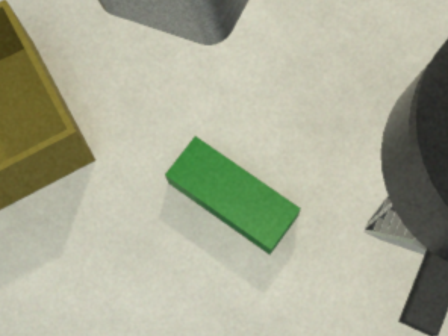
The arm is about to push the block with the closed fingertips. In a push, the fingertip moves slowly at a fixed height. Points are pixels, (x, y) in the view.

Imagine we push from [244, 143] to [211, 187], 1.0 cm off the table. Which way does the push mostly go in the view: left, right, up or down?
down

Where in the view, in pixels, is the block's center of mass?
[232, 195]

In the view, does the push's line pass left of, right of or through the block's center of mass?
Left of it

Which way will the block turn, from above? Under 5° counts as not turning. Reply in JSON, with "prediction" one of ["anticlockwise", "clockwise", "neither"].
{"prediction": "anticlockwise"}
